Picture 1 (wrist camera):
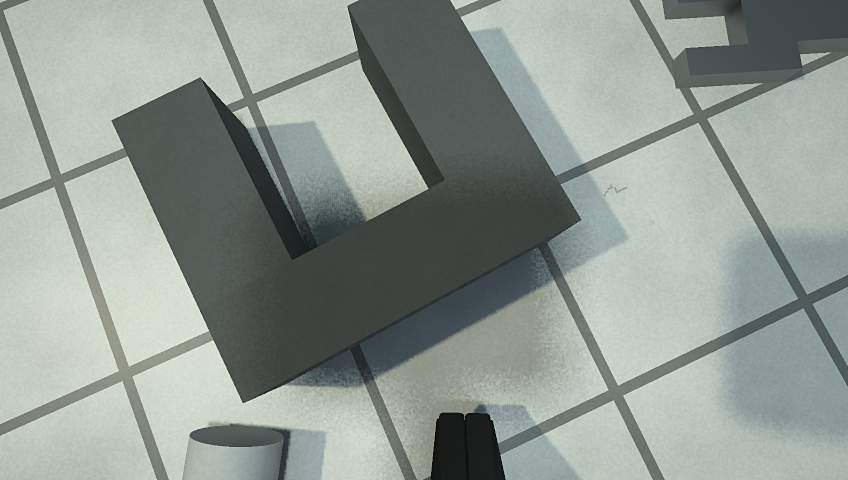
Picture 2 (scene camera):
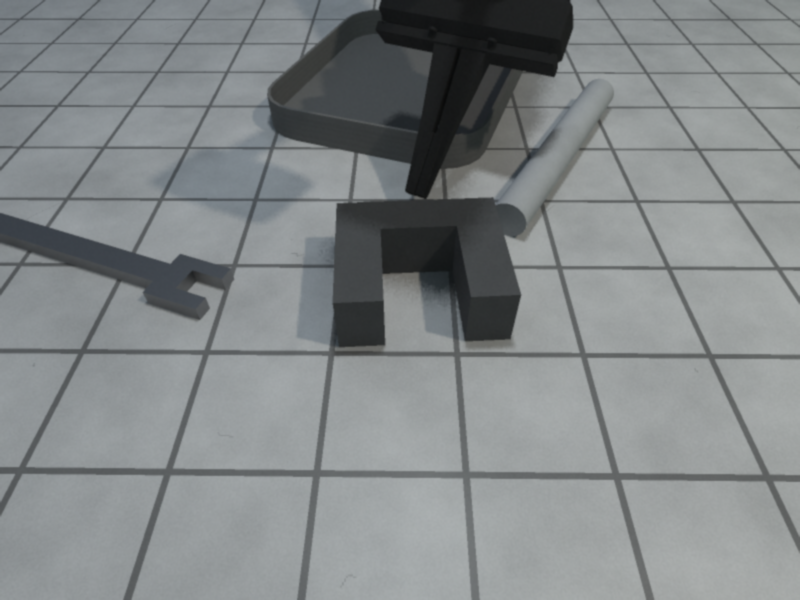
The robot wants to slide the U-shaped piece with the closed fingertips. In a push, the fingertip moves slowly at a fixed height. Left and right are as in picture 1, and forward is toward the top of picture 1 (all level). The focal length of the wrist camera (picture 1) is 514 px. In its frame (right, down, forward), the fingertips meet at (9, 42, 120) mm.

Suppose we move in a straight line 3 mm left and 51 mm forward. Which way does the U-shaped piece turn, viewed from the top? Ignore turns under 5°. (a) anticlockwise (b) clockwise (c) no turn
a

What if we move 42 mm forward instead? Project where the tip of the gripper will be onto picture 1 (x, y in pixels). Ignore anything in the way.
(461, 242)

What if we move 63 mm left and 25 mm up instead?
(133, 446)

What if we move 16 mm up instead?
(470, 436)
